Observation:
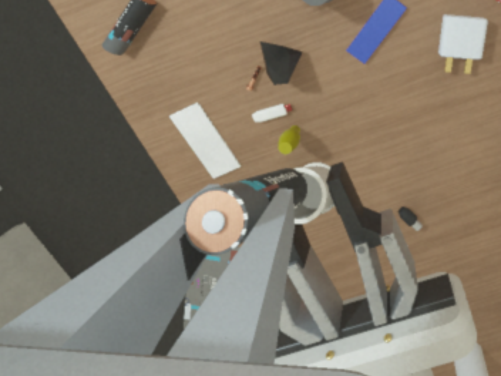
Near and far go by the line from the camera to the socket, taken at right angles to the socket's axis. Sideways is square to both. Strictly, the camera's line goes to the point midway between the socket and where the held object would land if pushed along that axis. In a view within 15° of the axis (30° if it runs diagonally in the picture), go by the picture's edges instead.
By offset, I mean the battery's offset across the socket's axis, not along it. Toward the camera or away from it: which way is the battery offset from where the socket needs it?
Away
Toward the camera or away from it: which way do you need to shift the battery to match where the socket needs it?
Toward
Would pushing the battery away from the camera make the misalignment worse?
Yes
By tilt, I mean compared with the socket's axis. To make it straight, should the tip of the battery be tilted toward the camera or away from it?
The tip should be tilted 2° away from the camera.
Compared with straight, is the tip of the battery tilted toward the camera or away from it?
The tip is tilted 2° toward the camera.
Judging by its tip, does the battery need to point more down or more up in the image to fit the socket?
down
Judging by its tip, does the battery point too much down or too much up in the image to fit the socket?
up
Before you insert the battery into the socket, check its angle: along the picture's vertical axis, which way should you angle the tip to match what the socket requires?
Down
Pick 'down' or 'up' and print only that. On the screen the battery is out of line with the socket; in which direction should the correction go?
down
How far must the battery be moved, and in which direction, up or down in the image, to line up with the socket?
5.1 mm down
